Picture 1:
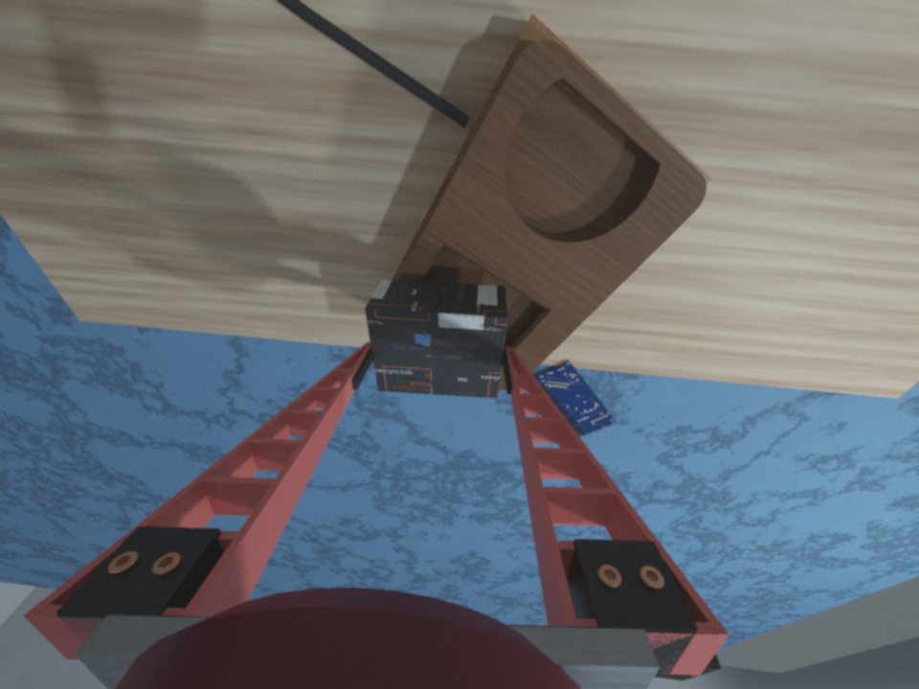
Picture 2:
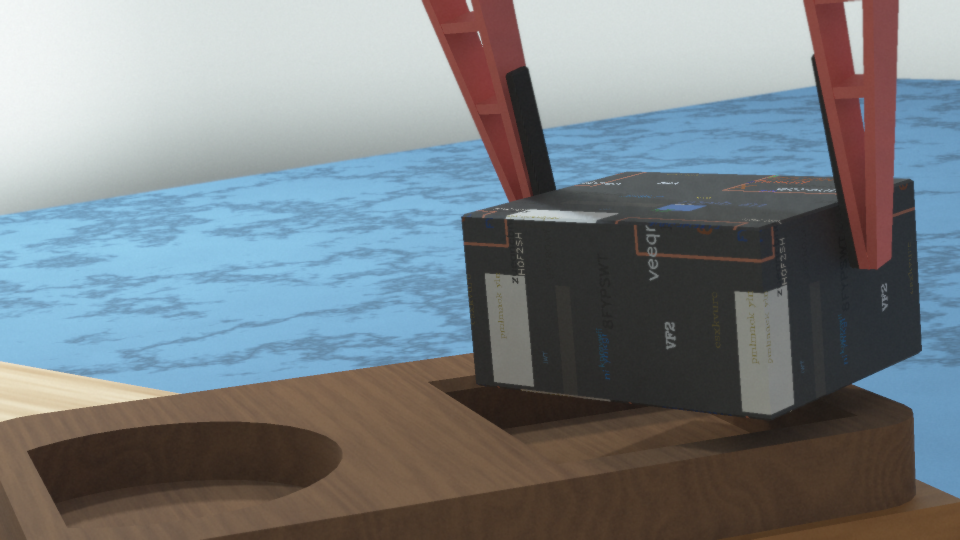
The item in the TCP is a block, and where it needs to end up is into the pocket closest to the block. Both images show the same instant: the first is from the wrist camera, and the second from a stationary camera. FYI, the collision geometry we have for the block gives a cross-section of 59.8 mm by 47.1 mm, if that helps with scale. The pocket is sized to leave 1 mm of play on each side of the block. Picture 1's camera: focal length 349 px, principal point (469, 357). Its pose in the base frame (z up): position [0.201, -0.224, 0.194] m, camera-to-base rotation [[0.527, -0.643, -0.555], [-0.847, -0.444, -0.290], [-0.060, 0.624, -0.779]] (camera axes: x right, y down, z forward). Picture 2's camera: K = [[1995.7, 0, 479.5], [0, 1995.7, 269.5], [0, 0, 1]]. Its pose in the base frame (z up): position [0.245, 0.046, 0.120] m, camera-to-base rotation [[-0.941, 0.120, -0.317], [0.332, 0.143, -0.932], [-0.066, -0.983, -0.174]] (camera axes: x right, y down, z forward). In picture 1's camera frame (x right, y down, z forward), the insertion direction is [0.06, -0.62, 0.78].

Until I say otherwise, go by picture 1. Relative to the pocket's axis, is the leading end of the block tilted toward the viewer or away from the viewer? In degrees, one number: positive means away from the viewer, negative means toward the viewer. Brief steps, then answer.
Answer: Leading end at (443, 323)
30 mm back along its center line: (436, 358)
If it were straight, that would be at (436, 359)
The difference has a component of 1.0 px toward the viewer
At about 1.68 px/mm, that's 1.0 / 1.68 = 0.6 mm
Its rear end leans asin(0.6 / 30) = 1° that way, so its leading end points away from the viewer
Final answer: 1

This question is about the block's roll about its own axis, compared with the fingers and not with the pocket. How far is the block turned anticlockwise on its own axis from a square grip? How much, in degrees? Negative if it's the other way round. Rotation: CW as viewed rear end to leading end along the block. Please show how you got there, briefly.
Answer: Across its leading end, its midline runs from (387, 319) to (500, 326)
Square in the fingers, that would run from (387, 320) to (500, 326)
So it's rolled about 0°
Final answer: 0

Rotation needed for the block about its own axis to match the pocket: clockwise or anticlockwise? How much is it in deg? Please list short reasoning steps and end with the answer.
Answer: Across its leading end, its midline runs from (387, 319) to (500, 326)
Matched to the pocket, that would run from (391, 294) to (491, 348)
So it's rolled about 30° anticlockwise
Final answer: Clockwise, 30°

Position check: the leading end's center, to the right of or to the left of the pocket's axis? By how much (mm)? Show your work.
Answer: Leading end at (443, 323), pocket at (470, 315)
Gap along the axis ≈ 6.0 mm
Pushed straight in, it lands at (445, 317)
Its miss has a component of 25.0 px to the left
Scale that way ≈ 1.87 px/mm
Offset = 25.0 / 1.87 = 13.4 mm
Final answer: Left, 13.4 mm

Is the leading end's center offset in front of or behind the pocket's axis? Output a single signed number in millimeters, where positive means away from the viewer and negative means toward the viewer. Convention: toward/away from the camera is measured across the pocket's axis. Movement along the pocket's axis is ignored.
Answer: 3.4

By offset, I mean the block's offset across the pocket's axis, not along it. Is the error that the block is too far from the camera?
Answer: Yes
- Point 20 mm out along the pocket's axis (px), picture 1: (468, 337)
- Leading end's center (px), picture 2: (697, 369)
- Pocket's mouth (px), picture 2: (628, 397)
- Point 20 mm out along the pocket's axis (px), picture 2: (622, 285)
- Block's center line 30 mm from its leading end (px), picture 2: (685, 196)
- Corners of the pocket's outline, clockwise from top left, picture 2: (440, 382), (681, 347), (841, 414), (564, 459)
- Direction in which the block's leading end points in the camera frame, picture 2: [0.09, 0.98, 0.18]
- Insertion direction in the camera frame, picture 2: [0.07, 0.98, 0.17]
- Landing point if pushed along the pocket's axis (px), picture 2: (699, 403)

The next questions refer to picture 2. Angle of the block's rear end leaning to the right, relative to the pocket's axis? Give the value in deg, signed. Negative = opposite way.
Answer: -1
